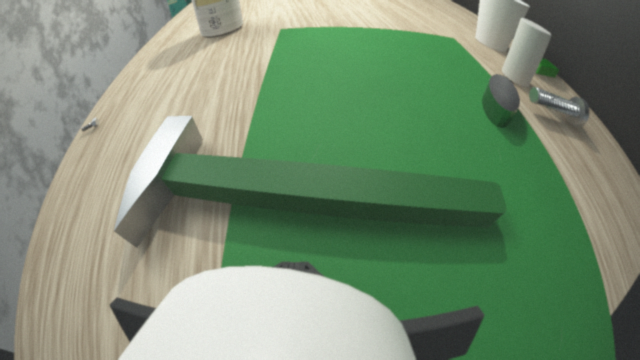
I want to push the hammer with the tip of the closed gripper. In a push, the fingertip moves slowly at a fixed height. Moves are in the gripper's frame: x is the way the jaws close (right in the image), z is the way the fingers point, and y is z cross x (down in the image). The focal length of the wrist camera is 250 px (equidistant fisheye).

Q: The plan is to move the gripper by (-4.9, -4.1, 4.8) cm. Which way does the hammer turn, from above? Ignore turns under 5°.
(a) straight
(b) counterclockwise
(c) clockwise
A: b
